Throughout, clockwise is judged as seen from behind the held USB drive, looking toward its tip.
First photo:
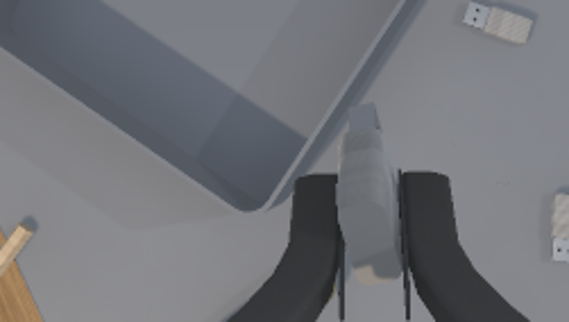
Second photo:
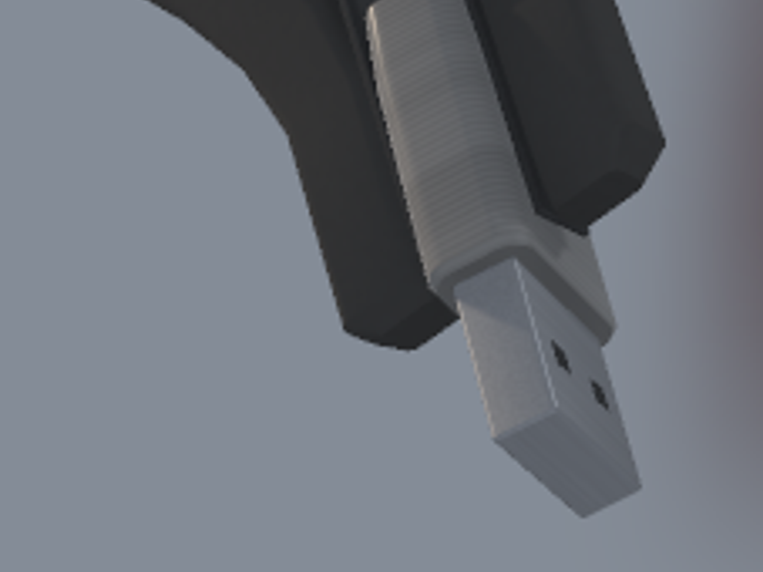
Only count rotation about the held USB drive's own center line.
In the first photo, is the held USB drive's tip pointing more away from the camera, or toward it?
Away

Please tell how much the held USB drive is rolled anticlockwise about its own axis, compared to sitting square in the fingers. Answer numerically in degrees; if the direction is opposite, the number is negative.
13
